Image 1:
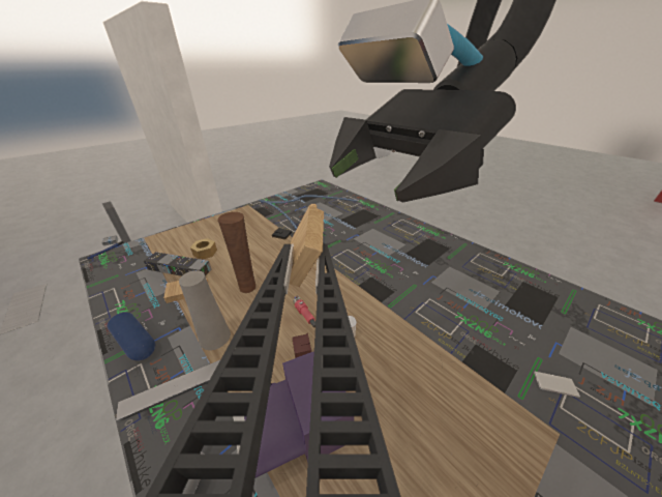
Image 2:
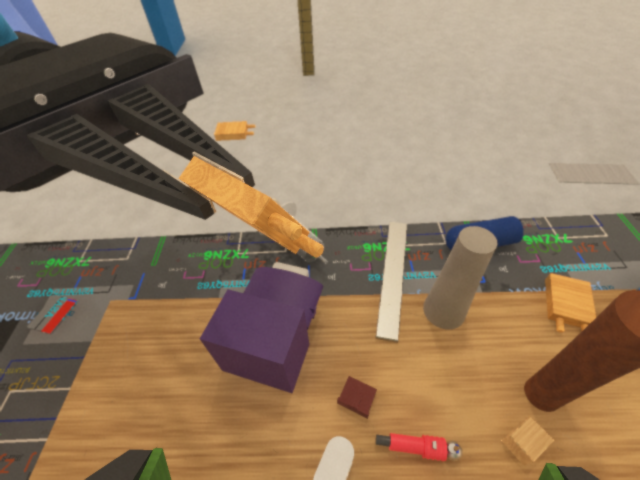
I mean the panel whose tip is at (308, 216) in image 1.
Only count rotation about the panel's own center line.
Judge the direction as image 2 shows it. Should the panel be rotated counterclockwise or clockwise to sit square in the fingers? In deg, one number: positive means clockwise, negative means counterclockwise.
+27
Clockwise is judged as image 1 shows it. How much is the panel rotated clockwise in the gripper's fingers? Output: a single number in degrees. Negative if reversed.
+27
